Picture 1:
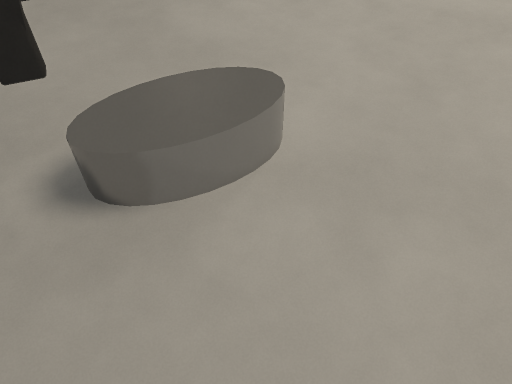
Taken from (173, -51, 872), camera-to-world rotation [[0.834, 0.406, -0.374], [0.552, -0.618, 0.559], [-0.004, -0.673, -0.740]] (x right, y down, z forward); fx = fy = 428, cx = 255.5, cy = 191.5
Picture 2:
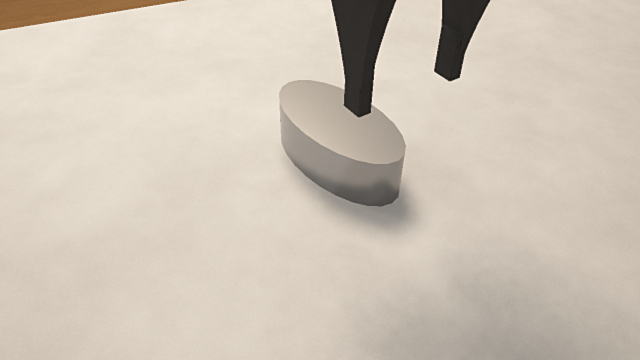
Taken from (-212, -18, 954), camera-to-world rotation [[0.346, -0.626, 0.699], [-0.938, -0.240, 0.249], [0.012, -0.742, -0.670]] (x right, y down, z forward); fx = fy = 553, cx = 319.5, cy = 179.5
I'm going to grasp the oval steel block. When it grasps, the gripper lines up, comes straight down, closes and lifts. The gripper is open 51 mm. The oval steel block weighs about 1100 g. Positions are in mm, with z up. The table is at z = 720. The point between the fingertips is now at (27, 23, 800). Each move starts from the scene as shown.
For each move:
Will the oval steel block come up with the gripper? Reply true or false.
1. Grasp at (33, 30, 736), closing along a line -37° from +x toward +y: false
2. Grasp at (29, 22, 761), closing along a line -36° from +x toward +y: false
